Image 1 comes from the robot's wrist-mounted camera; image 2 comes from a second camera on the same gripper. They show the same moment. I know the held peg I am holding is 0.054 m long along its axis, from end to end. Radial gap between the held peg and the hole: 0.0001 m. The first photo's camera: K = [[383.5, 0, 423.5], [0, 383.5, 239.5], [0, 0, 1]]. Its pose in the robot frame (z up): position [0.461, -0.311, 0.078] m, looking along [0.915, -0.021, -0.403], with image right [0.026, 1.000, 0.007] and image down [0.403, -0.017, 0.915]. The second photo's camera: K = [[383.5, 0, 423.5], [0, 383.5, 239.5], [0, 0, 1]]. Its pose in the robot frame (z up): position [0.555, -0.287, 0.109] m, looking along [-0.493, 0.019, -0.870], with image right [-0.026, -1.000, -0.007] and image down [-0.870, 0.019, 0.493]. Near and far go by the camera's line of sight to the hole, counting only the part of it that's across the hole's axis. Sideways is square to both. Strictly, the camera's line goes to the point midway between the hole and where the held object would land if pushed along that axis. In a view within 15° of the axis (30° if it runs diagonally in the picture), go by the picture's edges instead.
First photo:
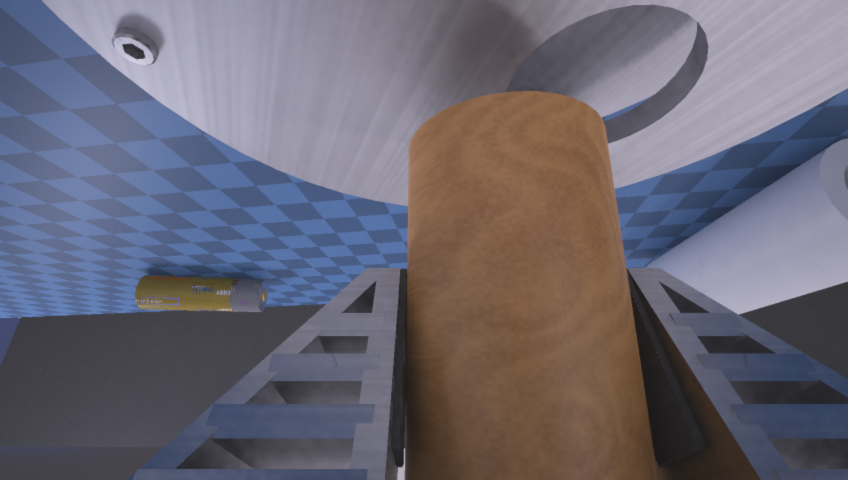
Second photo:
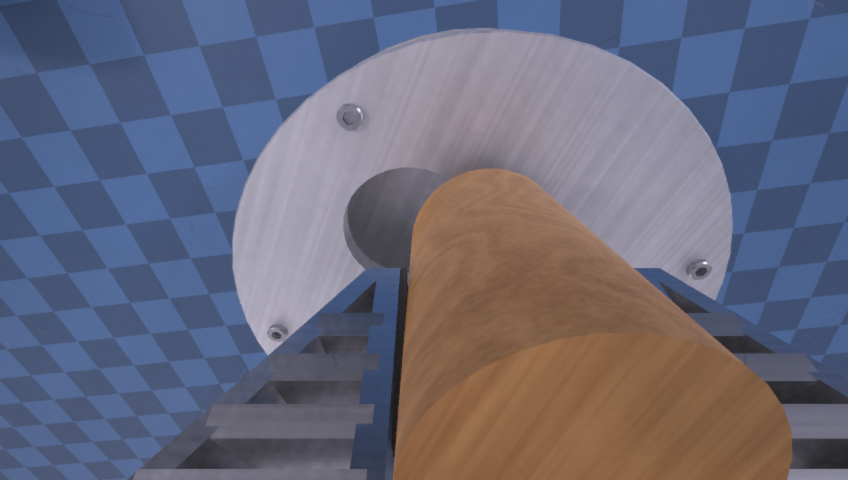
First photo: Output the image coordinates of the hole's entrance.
(597, 93)
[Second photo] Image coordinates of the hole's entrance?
(409, 231)
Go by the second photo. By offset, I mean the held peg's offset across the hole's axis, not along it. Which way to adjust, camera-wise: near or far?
Far.
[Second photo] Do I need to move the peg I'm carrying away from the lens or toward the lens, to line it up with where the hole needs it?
I need to move it away from the lens.
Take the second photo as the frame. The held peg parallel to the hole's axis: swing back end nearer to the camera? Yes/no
No
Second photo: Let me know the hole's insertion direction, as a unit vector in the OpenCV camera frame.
[0.01, -0.49, 0.87]
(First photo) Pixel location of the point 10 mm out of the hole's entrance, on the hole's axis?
(608, 140)
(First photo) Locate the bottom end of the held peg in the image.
(502, 151)
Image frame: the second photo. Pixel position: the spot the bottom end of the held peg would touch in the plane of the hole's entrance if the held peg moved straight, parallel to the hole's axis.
(480, 221)
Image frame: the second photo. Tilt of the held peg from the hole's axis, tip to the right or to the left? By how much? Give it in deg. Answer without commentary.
1° left
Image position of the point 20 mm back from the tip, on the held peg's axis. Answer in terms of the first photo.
(509, 268)
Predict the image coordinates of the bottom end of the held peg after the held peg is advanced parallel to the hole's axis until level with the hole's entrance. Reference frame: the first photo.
(497, 105)
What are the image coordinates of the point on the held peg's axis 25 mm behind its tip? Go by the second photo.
(510, 304)
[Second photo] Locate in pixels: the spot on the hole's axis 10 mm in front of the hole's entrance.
(407, 253)
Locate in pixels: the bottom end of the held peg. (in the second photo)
(486, 242)
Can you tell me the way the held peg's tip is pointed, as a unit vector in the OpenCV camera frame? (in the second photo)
[0.00, -0.37, 0.93]
